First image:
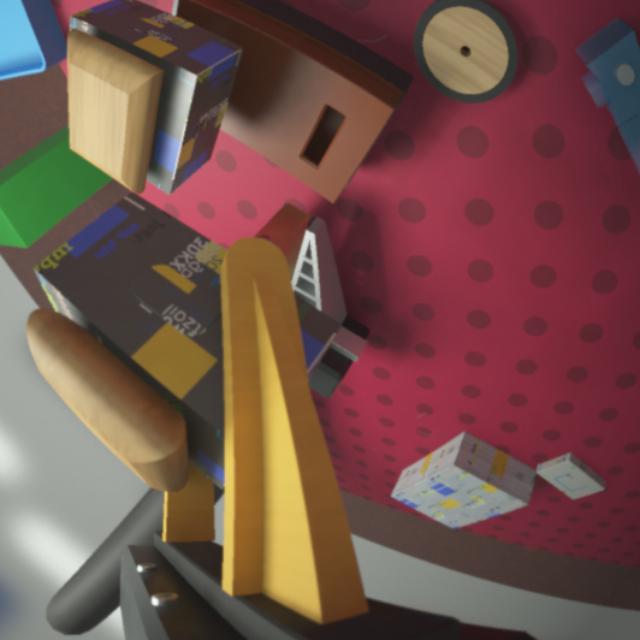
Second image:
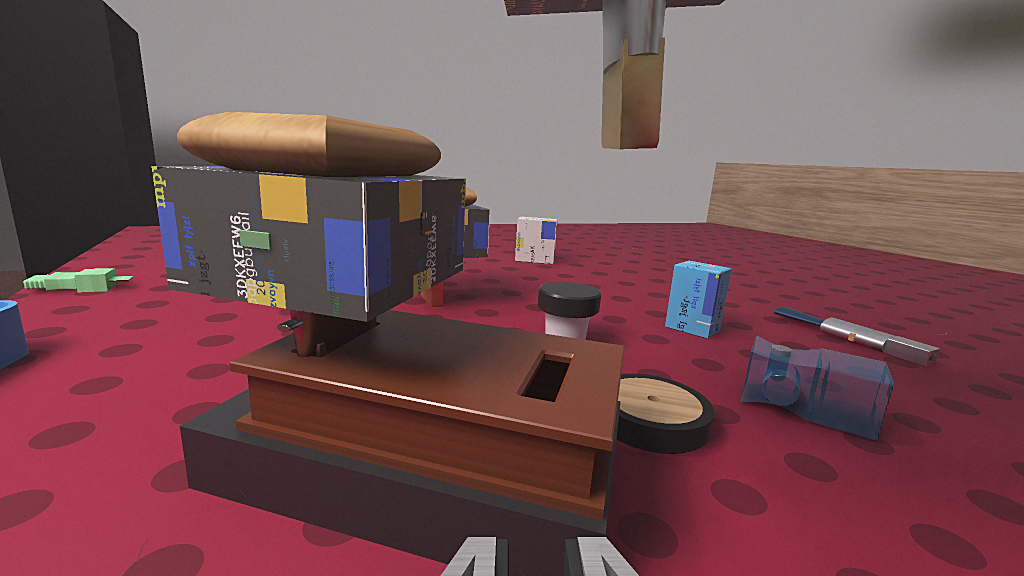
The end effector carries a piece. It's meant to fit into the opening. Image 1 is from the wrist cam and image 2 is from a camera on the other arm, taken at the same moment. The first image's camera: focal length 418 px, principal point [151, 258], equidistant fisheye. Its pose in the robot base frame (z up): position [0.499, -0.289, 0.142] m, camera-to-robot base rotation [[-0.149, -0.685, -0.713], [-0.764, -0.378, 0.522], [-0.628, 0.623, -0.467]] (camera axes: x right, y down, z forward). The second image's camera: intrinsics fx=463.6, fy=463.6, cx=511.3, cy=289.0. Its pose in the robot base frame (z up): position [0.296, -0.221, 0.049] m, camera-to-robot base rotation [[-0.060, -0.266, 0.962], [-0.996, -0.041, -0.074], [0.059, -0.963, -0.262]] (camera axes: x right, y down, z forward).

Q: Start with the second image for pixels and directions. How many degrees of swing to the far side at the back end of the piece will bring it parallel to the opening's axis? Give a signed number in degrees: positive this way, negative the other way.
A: +3

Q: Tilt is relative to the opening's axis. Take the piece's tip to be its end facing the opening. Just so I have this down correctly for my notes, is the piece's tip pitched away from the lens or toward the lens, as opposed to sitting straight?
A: Away

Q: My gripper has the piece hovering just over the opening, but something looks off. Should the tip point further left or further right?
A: Further left.

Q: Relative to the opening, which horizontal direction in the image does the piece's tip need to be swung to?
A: Left

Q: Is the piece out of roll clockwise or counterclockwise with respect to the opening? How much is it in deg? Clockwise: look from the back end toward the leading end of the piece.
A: Counterclockwise, 13°

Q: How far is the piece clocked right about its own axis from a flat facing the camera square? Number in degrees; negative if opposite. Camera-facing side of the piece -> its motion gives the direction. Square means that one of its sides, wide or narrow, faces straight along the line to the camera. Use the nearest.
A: +10

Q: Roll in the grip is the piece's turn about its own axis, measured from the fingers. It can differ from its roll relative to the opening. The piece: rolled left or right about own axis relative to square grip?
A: Right

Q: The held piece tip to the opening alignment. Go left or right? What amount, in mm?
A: Left, 13.5 mm
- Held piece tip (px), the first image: [291, 240]
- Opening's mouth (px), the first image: [322, 138]
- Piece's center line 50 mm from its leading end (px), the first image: [184, 355]
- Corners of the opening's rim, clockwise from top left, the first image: [326, 105], [345, 117], [317, 167], [300, 157]
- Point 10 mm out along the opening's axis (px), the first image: [313, 148]
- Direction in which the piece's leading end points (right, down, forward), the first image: [0.69, -0.61, 0.39]
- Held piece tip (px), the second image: [626, 148]
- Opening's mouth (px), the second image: [549, 372]
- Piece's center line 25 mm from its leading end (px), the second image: [630, 29]
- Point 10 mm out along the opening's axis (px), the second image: [552, 338]
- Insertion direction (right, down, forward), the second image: [-0.06, 0.96, 0.26]
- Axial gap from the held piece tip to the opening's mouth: 59.4 mm
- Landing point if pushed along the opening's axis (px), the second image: [599, 377]
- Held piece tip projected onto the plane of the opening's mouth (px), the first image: [351, 152]
